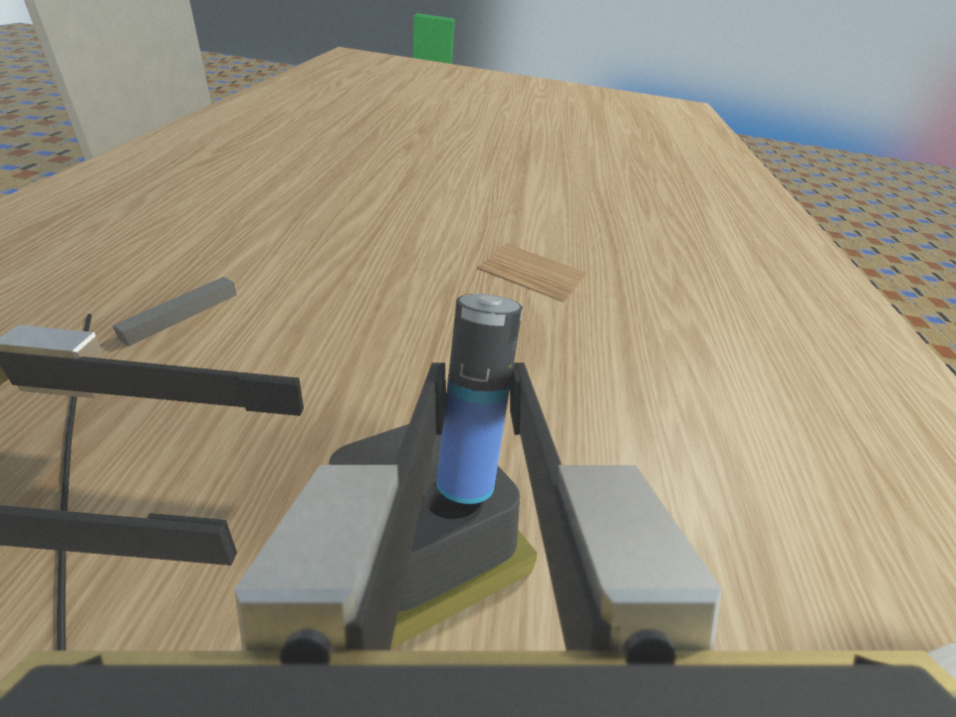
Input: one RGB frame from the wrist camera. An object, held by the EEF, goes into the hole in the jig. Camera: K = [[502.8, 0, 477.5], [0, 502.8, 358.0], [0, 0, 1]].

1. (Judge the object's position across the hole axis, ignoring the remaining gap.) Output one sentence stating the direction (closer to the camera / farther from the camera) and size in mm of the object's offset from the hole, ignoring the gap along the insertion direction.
The object is 1.0 mm closer to the camera.
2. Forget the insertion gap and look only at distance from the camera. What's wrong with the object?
Too close to the camera.
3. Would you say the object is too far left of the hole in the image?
No
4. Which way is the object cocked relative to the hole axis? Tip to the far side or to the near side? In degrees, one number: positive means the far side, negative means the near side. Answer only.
-7
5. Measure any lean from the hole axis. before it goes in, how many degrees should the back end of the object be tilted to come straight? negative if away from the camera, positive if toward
+7°
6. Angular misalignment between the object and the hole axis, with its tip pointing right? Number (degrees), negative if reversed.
-7
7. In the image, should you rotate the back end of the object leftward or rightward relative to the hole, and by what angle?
Leftward, 7°
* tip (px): (465, 485)
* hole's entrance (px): (453, 496)
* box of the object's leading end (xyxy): [436, 468, 493, 504]
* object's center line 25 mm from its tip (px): (473, 426)
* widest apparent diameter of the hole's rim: 58 px
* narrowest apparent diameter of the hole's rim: 42 px
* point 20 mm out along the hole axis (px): (452, 455)
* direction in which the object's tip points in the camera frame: [-0.12, 0.92, 0.38]
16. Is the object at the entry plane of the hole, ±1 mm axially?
no
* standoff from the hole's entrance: 6.4 mm
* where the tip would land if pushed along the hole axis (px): (465, 498)
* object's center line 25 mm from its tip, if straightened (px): (464, 431)
